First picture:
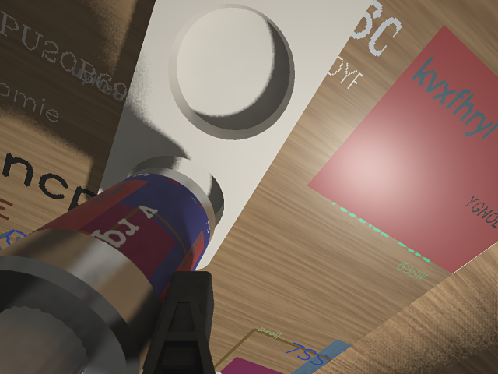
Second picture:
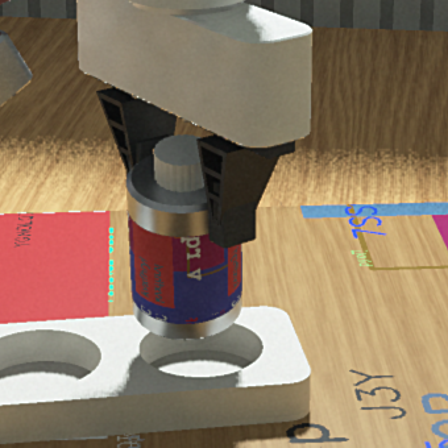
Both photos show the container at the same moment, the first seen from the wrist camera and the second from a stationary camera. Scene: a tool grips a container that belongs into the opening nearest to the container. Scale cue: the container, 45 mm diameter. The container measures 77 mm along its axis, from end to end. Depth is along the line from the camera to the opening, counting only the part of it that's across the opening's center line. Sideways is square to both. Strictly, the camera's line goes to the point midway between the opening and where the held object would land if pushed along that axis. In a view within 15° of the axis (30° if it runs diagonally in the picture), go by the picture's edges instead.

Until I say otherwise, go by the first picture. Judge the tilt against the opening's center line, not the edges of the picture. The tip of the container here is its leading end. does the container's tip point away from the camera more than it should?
yes
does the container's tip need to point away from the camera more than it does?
no
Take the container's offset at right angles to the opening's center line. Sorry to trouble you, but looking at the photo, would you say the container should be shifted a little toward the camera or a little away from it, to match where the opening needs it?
away
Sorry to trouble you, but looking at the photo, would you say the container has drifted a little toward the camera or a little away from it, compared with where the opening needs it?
toward
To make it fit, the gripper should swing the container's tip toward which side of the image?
Left
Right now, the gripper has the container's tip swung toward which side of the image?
Right
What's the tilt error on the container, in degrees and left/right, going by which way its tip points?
12° right
